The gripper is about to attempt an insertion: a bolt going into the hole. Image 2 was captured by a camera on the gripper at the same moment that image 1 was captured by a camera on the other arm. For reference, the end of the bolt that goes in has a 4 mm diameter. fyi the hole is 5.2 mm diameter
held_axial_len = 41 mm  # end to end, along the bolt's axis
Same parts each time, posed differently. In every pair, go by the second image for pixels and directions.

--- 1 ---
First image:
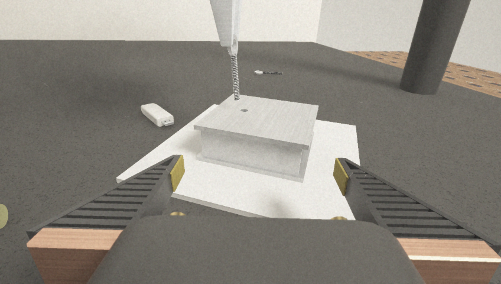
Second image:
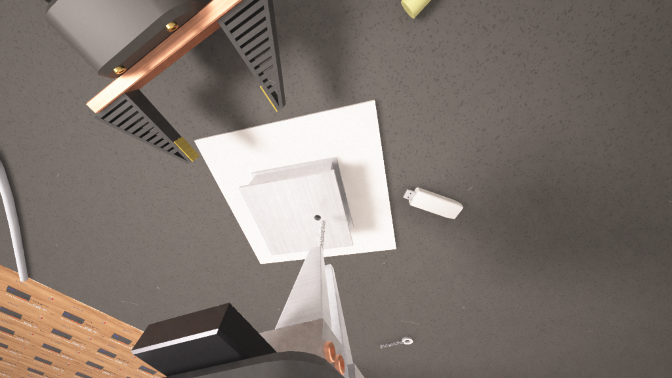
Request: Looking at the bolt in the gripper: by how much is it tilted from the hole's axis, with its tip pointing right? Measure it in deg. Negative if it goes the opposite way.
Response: -3
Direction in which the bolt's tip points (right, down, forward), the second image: [0.00, -0.46, 0.89]

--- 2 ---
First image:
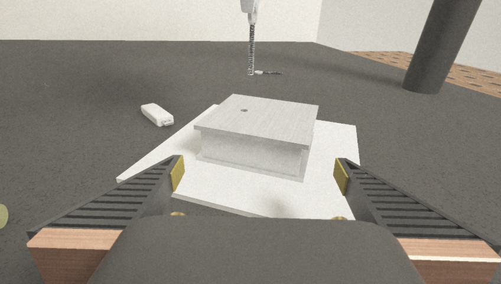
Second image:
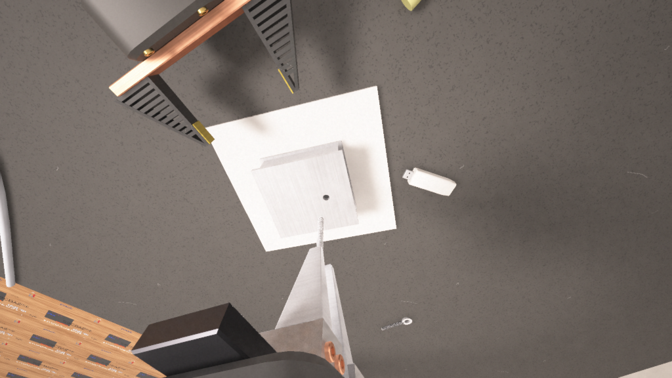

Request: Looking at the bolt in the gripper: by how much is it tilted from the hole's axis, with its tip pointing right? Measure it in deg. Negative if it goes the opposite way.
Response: -2
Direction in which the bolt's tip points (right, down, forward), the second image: [-0.03, -0.53, 0.85]

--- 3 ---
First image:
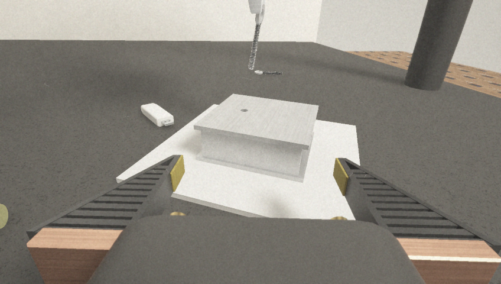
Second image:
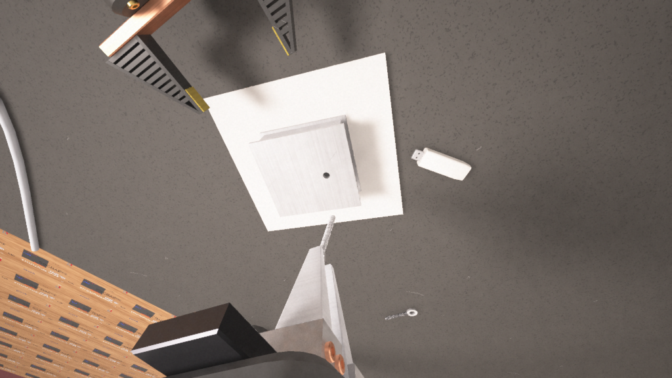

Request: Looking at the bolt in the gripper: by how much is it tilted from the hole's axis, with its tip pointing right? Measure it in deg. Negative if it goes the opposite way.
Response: 6
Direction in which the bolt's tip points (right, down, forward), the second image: [0.21, -0.56, 0.80]

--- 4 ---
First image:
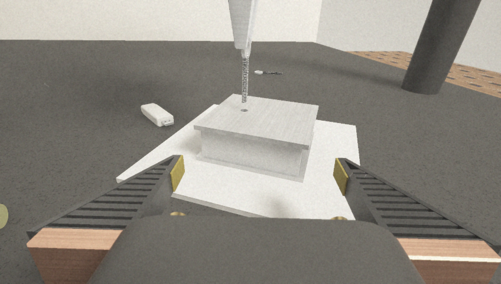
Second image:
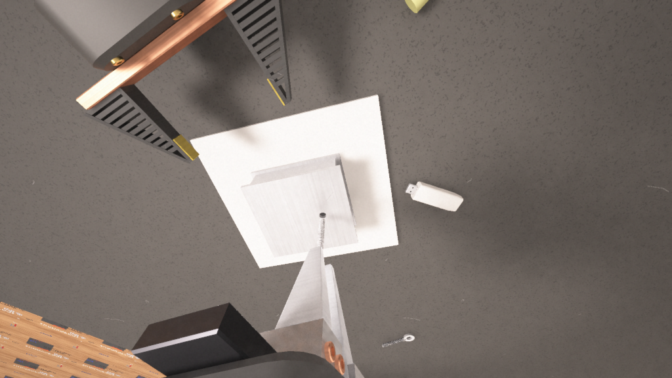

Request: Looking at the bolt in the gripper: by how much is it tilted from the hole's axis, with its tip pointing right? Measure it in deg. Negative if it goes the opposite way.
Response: 0
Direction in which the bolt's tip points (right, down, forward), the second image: [0.00, -0.49, 0.87]
